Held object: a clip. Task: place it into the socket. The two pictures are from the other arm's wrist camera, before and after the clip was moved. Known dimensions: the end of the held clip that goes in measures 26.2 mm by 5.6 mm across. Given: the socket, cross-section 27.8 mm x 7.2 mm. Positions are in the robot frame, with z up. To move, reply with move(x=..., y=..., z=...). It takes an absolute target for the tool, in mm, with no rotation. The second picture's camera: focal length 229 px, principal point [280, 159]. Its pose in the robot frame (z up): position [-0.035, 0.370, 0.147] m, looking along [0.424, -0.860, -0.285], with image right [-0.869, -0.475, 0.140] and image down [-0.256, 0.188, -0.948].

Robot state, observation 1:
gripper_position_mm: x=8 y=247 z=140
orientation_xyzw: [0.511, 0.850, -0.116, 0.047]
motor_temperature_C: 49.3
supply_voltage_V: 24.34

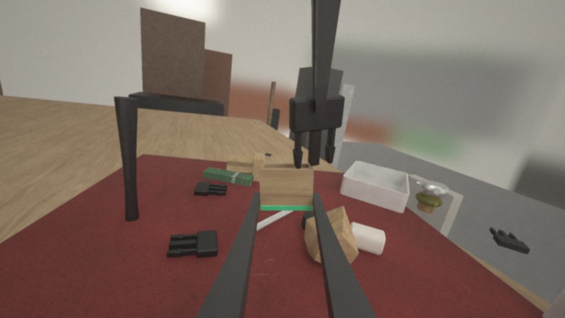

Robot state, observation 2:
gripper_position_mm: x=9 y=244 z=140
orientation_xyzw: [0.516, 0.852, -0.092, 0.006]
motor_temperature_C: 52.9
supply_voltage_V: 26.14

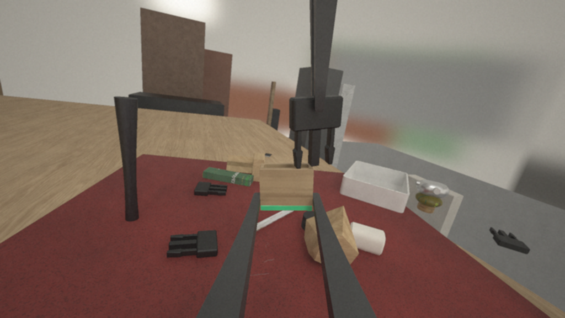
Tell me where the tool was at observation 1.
x=8 y=247 z=140
